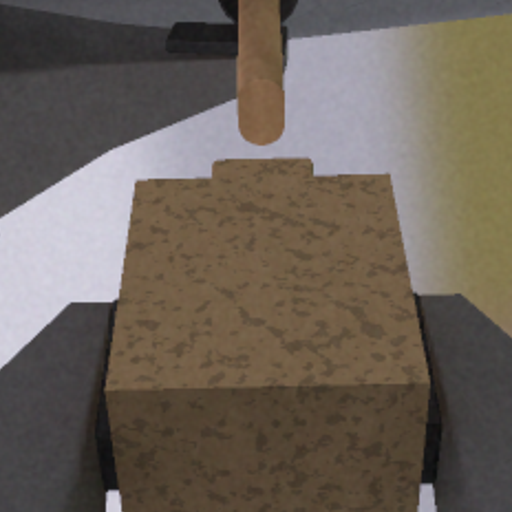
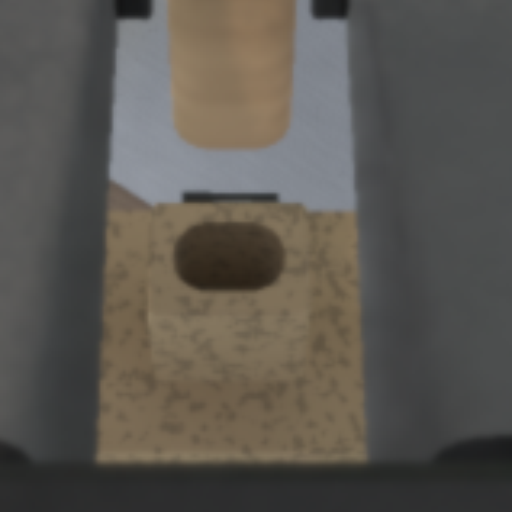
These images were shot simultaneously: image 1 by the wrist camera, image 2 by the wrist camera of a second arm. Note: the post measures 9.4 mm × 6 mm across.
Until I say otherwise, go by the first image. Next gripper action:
It's lined up and straight, so slide it straight on.
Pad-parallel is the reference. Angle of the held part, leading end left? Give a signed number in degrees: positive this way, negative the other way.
0
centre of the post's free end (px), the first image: [261, 112]
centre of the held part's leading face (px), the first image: [263, 213]
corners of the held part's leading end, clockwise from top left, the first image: [211, 158], [312, 156], [311, 265], [217, 267]
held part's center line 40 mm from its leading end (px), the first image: [269, 465]
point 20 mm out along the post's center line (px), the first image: [263, 194]
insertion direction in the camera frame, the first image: [-0.01, -0.62, 0.78]
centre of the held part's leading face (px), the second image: [229, 256]
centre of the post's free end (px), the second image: [231, 116]
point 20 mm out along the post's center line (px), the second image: [231, 237]
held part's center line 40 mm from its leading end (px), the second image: [229, 432]
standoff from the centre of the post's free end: 24 mm
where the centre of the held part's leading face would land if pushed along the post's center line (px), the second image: [228, 116]
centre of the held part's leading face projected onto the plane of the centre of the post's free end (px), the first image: [261, 114]
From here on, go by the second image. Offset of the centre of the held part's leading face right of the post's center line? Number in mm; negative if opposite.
0
